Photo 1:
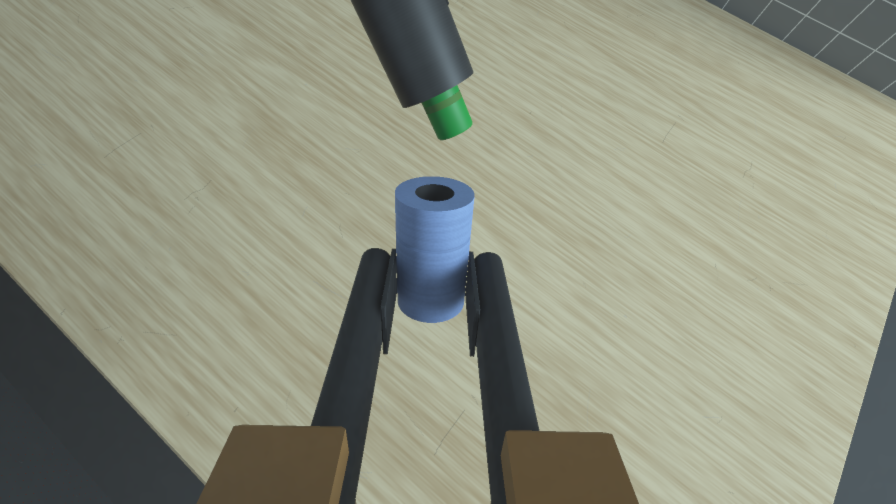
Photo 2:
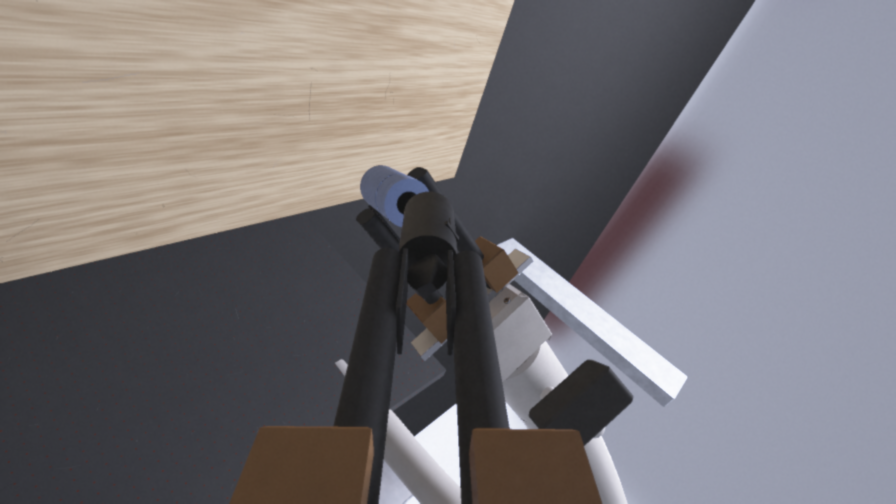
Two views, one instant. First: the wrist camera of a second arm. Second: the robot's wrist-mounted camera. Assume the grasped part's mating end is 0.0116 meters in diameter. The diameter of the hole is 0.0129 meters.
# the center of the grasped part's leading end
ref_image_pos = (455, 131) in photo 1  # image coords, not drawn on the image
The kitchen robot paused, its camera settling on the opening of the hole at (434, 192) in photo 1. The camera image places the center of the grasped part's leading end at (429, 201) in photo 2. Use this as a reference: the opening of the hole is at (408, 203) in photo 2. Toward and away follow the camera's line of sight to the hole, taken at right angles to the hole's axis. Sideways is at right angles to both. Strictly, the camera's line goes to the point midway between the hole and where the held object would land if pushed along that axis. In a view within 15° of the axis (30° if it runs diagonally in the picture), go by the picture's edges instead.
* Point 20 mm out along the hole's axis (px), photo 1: (437, 131)
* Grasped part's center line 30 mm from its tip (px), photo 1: (410, 28)
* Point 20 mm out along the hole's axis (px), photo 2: (423, 213)
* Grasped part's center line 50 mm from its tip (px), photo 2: (427, 259)
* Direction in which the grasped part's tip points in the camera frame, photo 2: [-0.02, -0.55, 0.83]
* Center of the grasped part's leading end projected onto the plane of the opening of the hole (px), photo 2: (414, 193)
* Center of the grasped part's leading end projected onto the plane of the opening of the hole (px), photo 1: (451, 190)

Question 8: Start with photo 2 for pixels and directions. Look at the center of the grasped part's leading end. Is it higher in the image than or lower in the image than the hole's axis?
Higher

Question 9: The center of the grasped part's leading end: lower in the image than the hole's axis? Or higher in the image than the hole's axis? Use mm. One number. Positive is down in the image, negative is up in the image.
-6.1

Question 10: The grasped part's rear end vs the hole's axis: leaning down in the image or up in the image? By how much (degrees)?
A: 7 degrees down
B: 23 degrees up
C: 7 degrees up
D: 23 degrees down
D

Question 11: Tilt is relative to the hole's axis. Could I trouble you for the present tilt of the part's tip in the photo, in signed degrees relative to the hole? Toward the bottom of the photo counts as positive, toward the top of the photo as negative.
-23°

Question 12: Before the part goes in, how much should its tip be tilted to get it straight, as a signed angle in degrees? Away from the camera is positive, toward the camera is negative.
-15°
